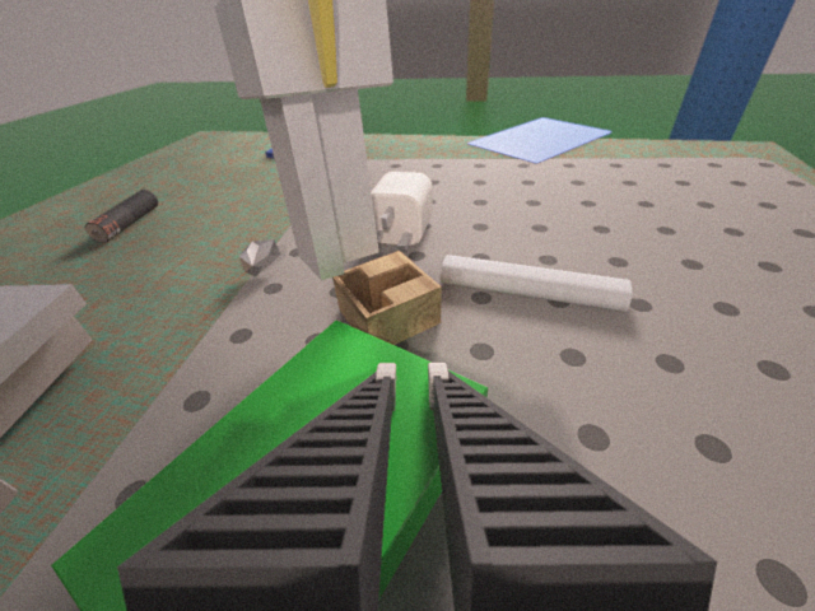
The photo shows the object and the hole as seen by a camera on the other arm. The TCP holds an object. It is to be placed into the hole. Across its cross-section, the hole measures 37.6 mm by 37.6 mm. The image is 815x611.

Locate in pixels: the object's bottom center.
[342, 258]
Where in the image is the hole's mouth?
[384, 280]
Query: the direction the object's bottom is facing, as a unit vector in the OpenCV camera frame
[0.08, 0.85, 0.51]
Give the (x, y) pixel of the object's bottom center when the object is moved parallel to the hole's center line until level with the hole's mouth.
[345, 274]
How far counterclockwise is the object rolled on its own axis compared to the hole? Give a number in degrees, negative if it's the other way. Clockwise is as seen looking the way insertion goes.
0
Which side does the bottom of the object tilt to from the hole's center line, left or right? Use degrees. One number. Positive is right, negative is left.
0
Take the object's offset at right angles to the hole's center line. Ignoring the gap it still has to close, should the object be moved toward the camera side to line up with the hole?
Yes
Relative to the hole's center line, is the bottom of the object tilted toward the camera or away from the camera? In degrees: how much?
toward, 9 degrees
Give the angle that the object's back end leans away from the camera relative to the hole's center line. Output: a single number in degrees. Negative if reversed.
9
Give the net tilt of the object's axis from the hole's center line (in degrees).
9 degrees
